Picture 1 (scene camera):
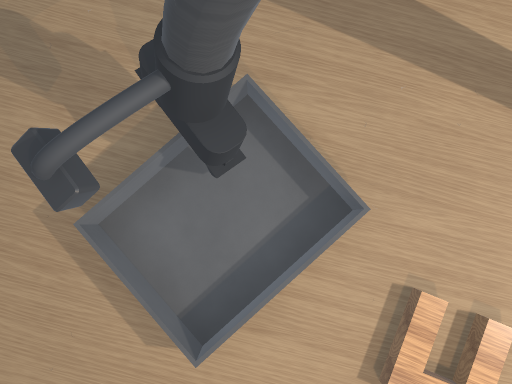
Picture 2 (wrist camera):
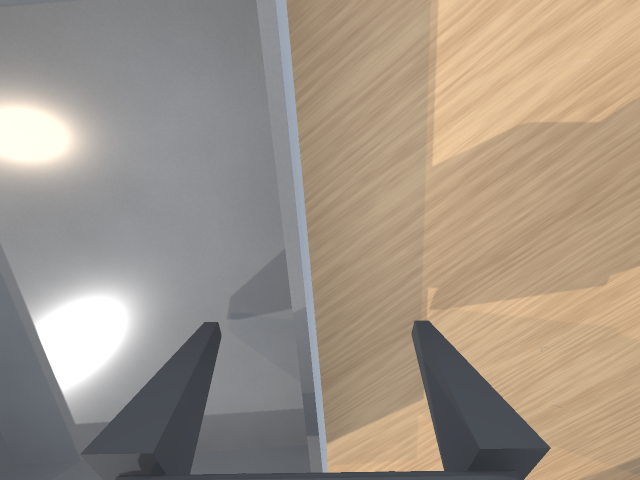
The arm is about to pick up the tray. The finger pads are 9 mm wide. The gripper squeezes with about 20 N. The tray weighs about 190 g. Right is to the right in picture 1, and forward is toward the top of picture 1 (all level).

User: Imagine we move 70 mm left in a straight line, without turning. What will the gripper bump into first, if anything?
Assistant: The tray
